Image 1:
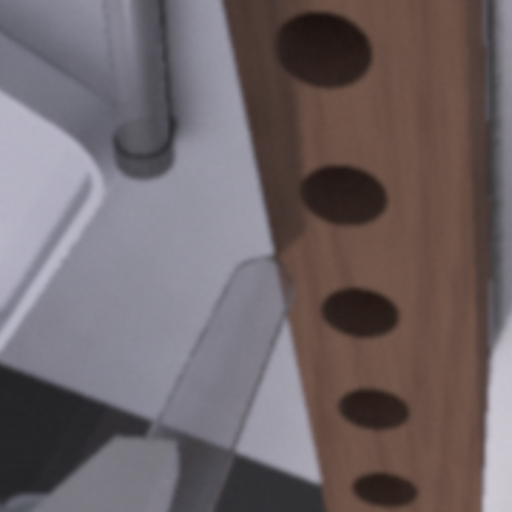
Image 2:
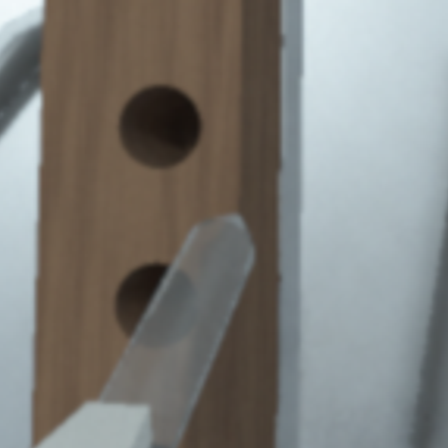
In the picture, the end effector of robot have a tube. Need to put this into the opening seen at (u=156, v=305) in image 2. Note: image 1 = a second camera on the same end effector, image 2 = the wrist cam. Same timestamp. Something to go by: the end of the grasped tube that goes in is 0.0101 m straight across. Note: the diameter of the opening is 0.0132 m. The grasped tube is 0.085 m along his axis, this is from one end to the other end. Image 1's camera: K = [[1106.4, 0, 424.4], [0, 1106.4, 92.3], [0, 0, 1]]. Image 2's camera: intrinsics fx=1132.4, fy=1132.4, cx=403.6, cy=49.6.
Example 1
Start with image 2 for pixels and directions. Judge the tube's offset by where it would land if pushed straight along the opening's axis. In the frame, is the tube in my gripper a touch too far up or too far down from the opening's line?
up
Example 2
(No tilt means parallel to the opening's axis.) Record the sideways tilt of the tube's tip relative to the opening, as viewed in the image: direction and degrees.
Right, 1.7°
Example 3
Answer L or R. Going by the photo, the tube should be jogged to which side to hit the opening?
L
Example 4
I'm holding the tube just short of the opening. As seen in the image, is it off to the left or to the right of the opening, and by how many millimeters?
To the right, 12.3 mm
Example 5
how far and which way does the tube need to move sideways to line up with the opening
12.3 mm left
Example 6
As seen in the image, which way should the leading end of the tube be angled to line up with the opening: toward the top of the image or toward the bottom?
bottom
